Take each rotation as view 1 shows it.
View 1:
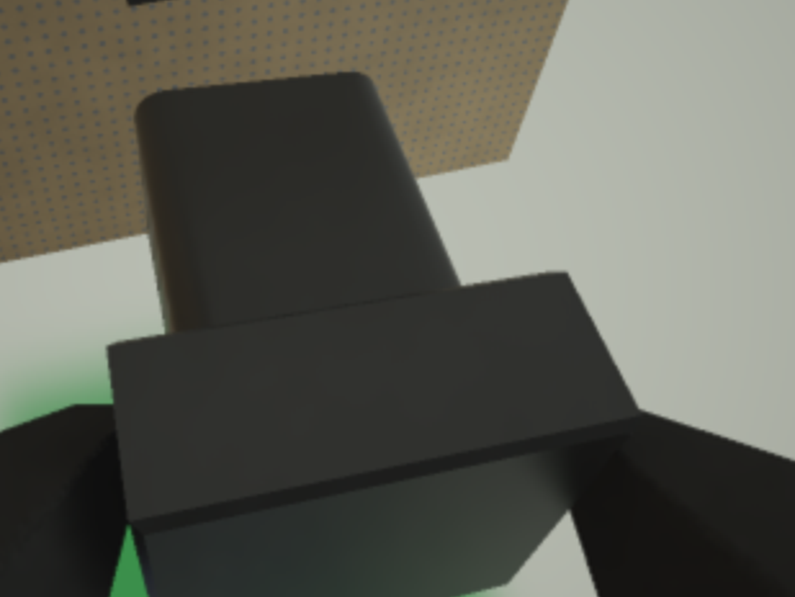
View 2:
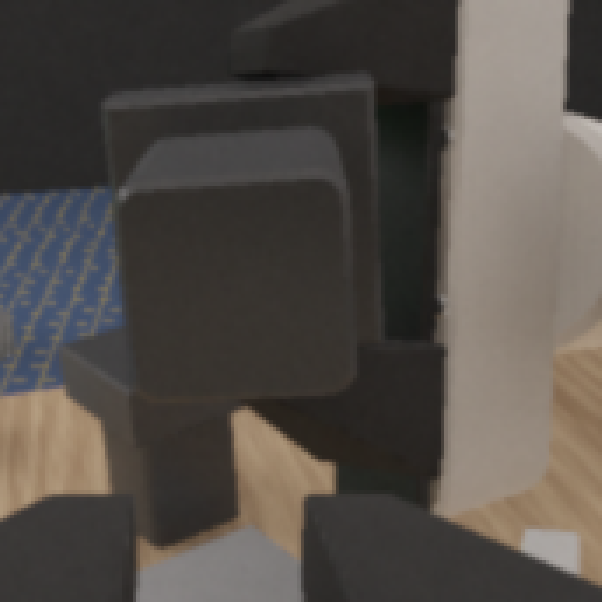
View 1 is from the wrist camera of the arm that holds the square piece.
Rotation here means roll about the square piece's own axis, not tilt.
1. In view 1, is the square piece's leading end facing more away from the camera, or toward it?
Away
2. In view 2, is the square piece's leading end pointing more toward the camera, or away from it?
Toward
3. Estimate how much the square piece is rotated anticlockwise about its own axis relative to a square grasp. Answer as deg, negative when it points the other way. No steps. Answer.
-5
